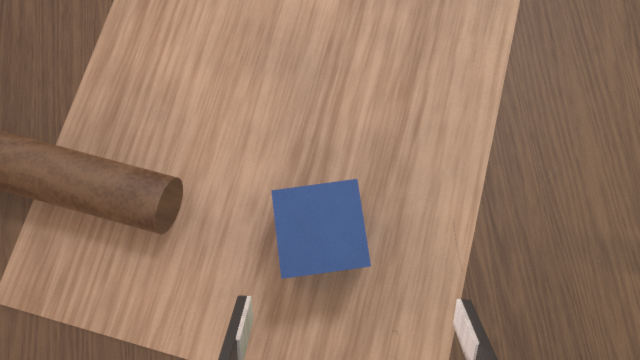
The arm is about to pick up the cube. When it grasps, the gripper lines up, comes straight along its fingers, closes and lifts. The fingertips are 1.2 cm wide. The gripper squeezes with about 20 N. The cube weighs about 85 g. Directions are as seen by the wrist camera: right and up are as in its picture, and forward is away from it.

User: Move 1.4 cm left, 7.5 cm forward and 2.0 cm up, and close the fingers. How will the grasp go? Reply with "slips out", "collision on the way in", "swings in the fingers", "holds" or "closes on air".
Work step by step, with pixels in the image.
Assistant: Open fingertips: [248, 234] and [389, 235]
Their height above the table: 2.3 cm
Way in: clear.
The fingers overlap it by 3.1 cm from their tips.
Width at the pads: 4.7 cm
Once gripped, the pads press on it head-on.
Weight: about 85 g
Center of mass: [320, 231]
The pads can hold that.
Answer: holds
